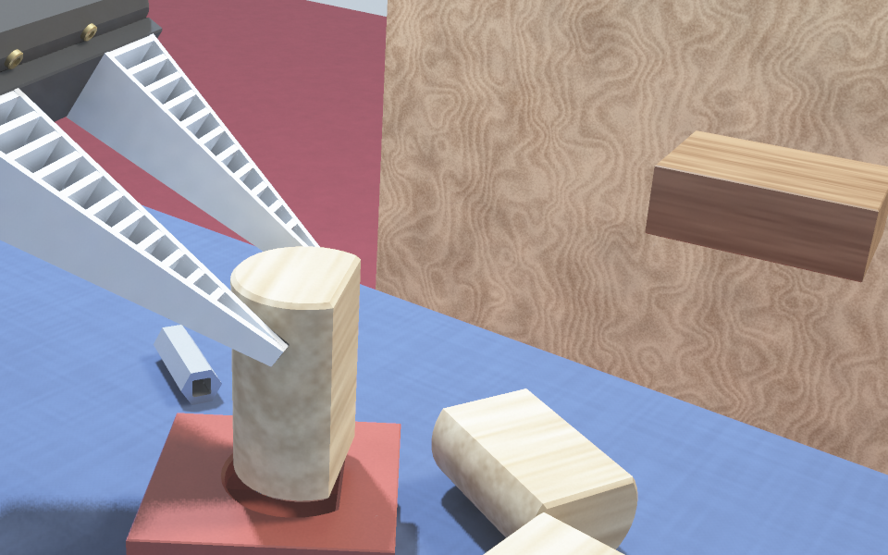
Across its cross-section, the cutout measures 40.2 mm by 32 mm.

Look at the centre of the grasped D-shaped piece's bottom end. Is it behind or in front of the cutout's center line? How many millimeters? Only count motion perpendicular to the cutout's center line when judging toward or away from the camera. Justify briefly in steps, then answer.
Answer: Tip at (303, 463), cutout at (297, 472)
Gap along the axis ≈ 5.0 mm
Pushed straight in, it lands at (303, 479)
Its miss has a component of 6.6 px toward the viewer
Scale that way ≈ 2.03 px/mm
Offset = 6.6 / 2.03 = 3.3 mm
=> In front, 3.3 mm
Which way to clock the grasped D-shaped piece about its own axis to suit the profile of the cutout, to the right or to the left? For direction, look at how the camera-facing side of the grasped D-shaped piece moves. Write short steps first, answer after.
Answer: Across its tip, its midline runs from (255, 457) to (352, 470)
Matched to the cutout, that would run from (253, 461) to (353, 466)
So it's rolled about 9° to the left
=> Right
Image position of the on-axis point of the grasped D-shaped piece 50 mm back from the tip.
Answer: (305, 300)
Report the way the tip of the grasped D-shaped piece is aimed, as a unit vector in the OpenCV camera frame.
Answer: [-0.06, 0.91, 0.41]
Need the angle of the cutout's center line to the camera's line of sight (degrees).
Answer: 56°
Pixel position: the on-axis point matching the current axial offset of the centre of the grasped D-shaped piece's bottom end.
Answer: (297, 457)
